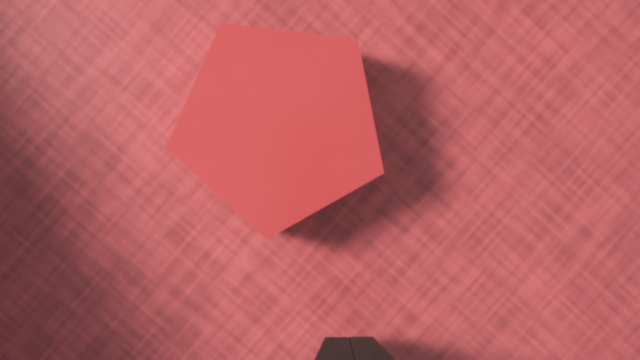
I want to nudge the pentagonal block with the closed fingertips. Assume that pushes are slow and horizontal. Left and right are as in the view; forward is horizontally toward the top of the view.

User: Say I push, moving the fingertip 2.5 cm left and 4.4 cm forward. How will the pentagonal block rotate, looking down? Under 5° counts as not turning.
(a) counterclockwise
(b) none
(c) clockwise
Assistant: c

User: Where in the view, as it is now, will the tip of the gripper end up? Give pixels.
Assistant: (255, 182)

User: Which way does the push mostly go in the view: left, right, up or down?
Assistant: up

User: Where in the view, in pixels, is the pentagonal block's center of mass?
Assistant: (281, 127)
